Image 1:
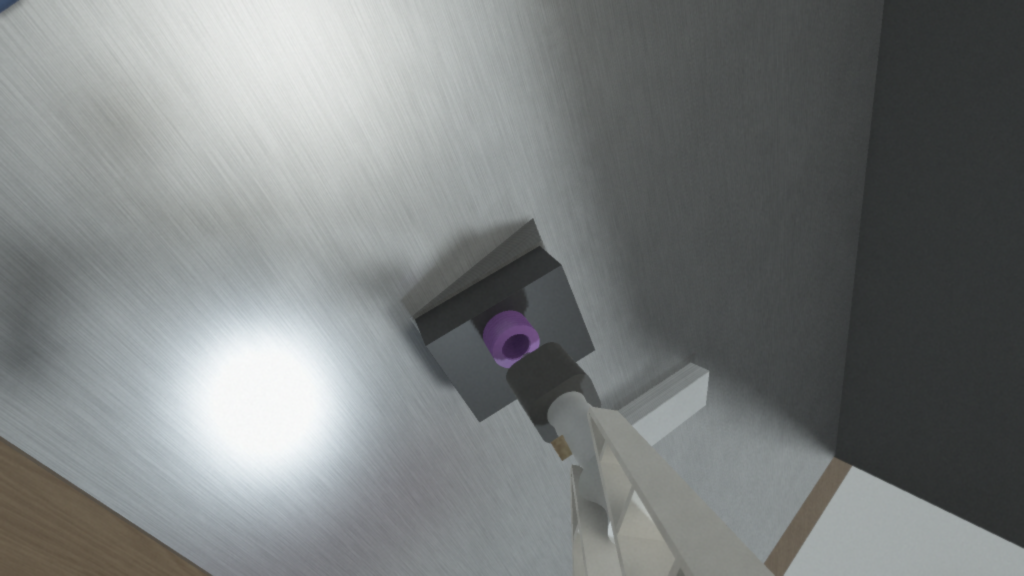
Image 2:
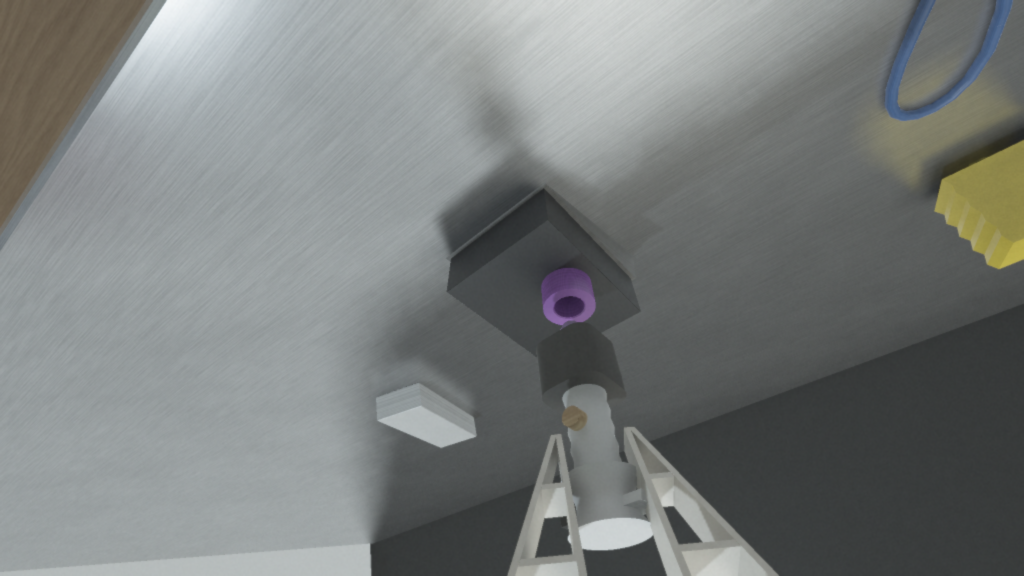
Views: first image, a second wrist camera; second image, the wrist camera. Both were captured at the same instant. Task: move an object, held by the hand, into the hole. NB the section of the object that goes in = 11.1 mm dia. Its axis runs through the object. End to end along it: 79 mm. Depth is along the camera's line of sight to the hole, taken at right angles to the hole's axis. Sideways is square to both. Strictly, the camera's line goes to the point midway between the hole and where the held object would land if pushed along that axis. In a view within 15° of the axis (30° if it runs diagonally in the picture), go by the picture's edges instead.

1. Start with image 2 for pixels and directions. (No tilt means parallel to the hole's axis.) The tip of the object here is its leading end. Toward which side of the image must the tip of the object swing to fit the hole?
Right
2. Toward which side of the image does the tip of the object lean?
Left
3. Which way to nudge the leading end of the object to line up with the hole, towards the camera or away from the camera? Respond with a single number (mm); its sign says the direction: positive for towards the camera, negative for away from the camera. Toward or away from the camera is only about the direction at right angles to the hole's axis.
1.8
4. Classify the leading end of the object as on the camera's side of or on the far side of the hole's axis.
Far side
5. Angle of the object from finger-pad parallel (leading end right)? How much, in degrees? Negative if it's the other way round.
0
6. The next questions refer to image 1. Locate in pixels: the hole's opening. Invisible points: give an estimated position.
(516, 347)
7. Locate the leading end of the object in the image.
(527, 358)
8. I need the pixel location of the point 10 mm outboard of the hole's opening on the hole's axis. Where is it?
(525, 360)
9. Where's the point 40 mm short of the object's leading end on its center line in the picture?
(575, 420)
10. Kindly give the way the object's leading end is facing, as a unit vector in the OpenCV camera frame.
[-0.37, -0.41, 0.83]
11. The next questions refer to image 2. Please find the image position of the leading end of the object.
(570, 325)
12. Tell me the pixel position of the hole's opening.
(569, 307)
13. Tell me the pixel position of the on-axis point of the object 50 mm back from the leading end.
(592, 439)
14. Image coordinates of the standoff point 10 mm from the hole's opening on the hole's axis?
(572, 325)
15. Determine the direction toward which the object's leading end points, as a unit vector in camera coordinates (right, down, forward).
[-0.05, -0.68, 0.73]
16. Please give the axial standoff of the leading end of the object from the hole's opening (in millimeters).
8.4 mm
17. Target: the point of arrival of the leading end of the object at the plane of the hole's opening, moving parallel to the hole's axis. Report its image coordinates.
(568, 310)
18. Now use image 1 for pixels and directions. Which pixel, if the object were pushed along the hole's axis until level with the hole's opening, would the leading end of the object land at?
(520, 347)
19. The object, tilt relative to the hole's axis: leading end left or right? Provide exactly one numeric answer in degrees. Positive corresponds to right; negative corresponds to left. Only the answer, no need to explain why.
-1
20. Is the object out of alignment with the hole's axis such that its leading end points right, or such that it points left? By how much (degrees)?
Left, 1°
